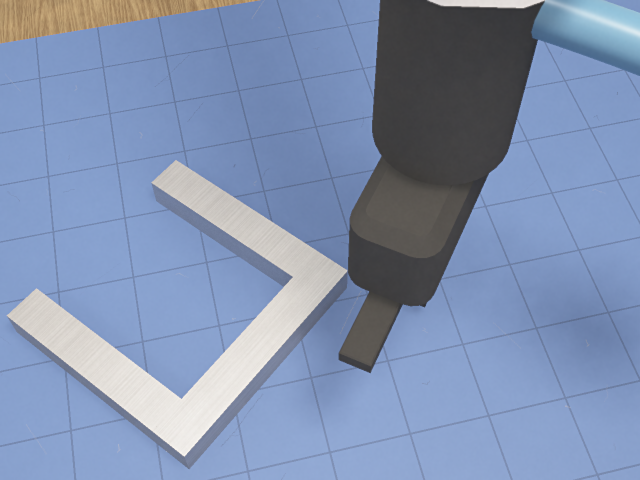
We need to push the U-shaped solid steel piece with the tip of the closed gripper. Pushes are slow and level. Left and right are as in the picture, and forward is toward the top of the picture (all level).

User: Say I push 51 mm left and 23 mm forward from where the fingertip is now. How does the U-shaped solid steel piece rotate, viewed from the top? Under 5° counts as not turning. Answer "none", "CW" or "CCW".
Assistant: CCW
